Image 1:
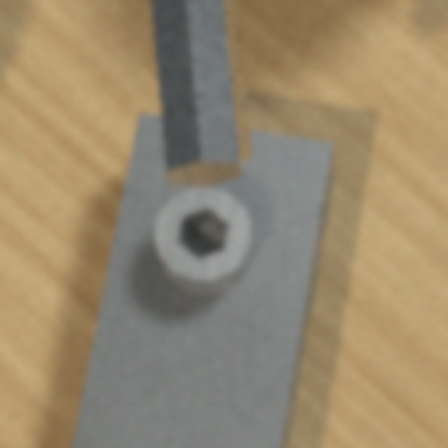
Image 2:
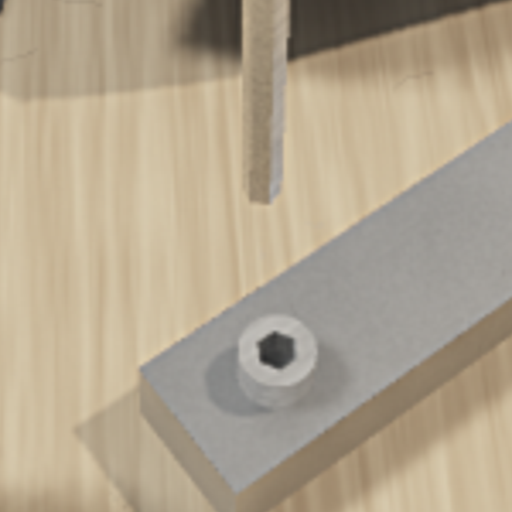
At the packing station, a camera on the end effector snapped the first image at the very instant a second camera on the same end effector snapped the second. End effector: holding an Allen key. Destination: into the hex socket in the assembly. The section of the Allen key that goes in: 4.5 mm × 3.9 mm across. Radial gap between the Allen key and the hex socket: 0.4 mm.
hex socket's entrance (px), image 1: (203, 233)
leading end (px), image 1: (229, 148)
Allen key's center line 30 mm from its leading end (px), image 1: (209, 27)
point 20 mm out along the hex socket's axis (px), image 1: (190, 179)
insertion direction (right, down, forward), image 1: [0.08, 0.32, 0.94]
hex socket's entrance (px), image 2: (277, 350)
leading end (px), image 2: (261, 190)
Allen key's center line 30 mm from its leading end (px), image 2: (264, 32)
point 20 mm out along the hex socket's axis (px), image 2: (282, 271)
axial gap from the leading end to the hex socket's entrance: 32.3 mm
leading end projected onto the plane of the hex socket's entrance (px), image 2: (255, 325)
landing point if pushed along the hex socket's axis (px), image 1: (245, 238)
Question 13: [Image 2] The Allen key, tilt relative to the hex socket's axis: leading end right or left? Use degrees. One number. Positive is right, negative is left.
+1
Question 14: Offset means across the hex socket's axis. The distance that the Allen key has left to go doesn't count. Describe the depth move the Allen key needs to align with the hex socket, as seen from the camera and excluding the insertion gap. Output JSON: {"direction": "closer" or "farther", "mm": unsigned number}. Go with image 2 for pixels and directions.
{"direction": "closer", "mm": 3.2}
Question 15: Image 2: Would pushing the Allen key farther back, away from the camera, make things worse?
Yes
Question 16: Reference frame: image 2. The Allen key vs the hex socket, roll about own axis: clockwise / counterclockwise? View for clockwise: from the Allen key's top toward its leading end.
counterclockwise
